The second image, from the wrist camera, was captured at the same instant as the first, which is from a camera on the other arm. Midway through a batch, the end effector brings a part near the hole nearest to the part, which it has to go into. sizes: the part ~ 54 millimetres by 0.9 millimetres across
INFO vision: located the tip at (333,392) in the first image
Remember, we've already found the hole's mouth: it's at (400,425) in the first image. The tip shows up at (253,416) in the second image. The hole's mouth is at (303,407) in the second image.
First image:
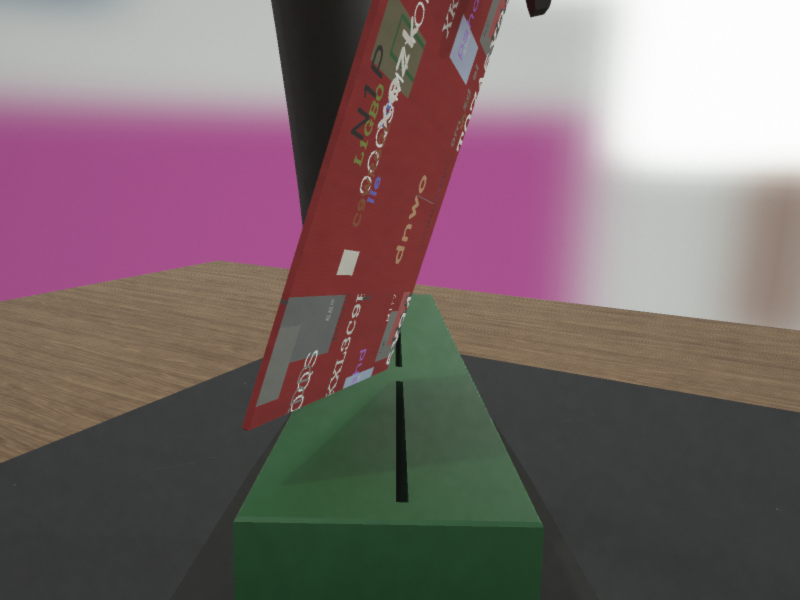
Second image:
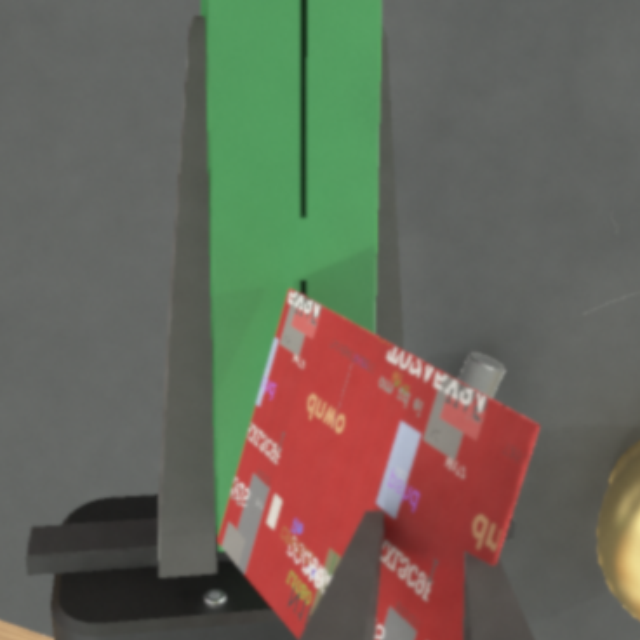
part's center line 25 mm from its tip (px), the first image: (382,238)
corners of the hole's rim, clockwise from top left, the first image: (395,382), (403,382), (408,498), (395,498)
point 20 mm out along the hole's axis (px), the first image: (403,297)
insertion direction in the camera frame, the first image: [-0.02, 0.99, 0.12]
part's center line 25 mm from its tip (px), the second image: (303,458)
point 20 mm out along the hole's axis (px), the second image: (315,442)
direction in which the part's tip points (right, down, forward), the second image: [-0.50, -0.26, 0.83]
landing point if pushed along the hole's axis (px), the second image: (252,408)
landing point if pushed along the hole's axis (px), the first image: (333,423)
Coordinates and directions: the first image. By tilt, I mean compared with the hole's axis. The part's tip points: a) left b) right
a
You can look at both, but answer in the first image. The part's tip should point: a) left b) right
b
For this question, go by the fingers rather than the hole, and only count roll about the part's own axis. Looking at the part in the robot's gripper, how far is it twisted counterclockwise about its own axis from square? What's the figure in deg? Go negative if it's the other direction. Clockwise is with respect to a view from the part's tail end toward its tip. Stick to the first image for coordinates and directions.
-17
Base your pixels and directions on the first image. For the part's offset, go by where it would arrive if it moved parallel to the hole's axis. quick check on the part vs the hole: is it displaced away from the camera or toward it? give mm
away from the camera, 1 mm
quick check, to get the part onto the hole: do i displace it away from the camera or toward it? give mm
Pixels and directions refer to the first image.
toward the camera, 1 mm
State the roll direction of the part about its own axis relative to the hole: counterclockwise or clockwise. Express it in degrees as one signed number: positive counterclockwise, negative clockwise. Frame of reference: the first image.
-17
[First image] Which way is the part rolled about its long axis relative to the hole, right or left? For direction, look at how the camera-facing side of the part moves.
left
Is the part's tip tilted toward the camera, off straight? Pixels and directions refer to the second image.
Yes.
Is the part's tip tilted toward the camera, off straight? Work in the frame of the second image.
Yes.
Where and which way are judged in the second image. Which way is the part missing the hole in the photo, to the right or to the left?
It's missing it to the left.
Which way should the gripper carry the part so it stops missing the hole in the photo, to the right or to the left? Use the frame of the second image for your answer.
It should carry it to the right.
